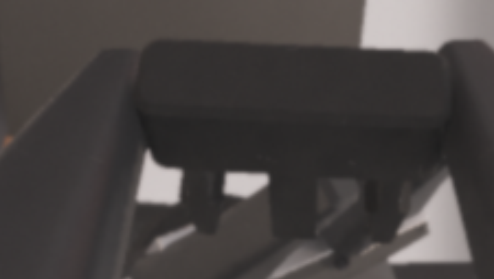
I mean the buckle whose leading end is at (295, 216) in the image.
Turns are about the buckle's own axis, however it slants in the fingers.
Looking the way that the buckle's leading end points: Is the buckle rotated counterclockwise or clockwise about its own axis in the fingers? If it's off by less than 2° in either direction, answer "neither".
Clockwise
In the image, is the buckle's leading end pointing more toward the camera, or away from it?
Away
